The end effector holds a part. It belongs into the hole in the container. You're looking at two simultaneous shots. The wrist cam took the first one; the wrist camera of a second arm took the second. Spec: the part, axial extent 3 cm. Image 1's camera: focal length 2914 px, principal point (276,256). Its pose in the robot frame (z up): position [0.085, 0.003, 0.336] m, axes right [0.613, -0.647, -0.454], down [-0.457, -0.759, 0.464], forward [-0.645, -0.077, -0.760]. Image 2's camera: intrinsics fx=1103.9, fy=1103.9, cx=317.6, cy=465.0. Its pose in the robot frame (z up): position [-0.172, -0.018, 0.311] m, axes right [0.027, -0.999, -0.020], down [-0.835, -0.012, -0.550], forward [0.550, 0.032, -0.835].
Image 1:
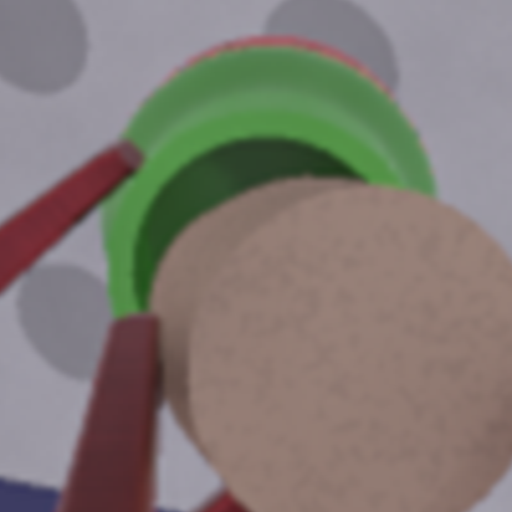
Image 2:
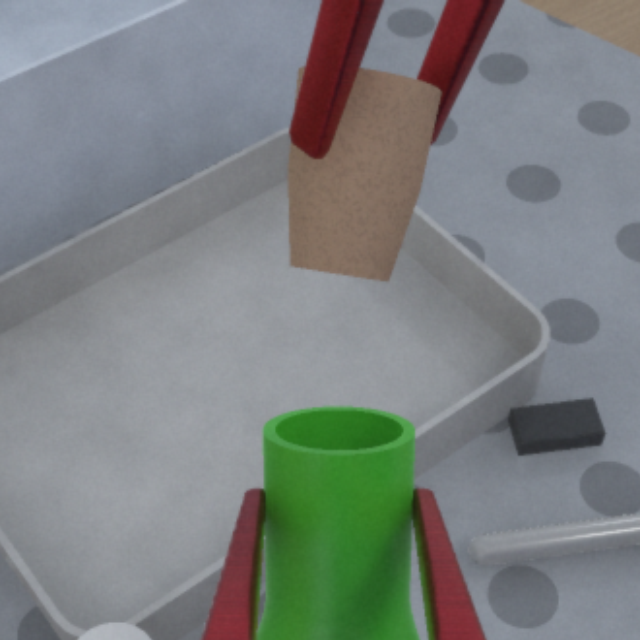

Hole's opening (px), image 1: (266,270)
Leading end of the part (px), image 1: (261,310)
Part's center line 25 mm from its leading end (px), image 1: (349,359)
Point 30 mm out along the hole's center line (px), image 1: (263,317)
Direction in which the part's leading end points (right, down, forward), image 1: [-0.22, -0.10, 0.97]
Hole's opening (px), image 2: (339,428)
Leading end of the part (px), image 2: (339,273)
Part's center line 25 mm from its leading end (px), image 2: (365,112)
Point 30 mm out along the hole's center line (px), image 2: (340,248)
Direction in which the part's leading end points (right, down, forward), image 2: [-0.16, 0.97, 0.18]
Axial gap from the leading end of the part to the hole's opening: 26 mm
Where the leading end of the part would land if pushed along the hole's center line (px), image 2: (338,429)
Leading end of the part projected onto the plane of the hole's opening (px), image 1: (264,270)
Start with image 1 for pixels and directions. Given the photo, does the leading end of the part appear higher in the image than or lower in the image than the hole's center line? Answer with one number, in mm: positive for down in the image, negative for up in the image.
0
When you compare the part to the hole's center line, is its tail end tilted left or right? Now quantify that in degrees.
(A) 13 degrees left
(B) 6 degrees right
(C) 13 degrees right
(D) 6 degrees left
C
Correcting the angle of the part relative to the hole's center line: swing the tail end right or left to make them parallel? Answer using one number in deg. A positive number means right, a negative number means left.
-13
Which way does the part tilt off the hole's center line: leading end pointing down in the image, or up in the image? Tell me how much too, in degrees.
0 degrees
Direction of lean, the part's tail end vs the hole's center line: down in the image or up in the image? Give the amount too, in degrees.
0 degrees
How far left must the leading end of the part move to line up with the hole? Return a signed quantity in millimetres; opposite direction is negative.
0
